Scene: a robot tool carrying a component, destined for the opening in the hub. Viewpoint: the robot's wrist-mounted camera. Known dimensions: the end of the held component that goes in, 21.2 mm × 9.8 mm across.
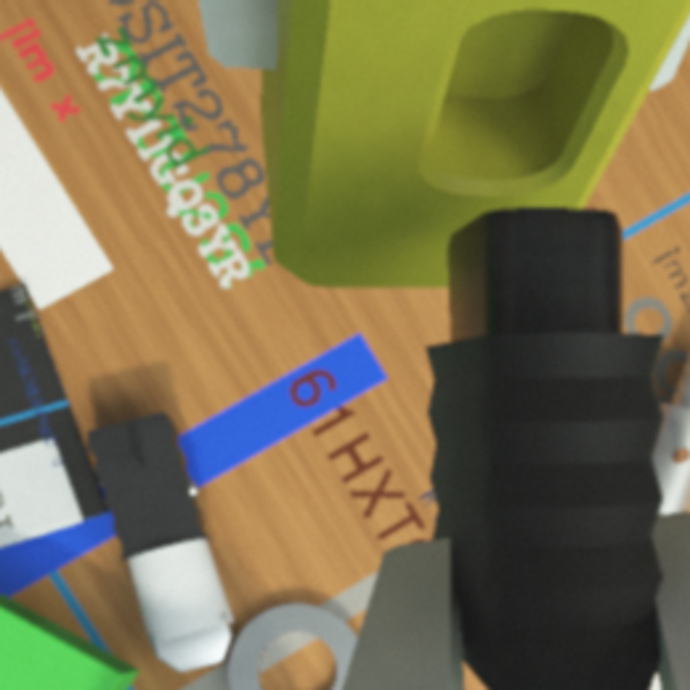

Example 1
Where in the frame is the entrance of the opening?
[516, 114]

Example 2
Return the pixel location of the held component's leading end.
[528, 226]

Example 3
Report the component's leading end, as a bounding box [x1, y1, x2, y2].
[450, 207, 615, 241]

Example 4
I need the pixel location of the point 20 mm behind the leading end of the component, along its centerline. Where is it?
[533, 499]

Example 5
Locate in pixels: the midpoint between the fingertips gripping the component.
[545, 547]

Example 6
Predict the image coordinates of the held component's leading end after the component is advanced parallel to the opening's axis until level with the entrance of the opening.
[515, 117]

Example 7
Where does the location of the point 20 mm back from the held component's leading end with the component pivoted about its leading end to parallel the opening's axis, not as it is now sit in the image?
[560, 490]

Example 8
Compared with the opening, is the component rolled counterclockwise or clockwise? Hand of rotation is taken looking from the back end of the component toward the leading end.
counterclockwise

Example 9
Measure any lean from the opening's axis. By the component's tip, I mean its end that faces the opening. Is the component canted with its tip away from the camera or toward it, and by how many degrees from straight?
Tip toward the camera, 19.5°

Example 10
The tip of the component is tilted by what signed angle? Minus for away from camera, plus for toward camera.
+19.5°

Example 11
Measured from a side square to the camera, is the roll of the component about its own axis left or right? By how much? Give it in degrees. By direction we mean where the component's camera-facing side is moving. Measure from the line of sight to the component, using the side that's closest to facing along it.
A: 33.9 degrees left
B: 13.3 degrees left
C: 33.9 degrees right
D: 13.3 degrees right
D

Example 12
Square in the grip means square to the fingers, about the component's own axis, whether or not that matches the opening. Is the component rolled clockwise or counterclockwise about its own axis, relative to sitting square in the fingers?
clockwise

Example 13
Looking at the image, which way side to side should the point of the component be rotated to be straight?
Left

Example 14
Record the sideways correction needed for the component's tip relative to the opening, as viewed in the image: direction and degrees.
Left, 6.1°
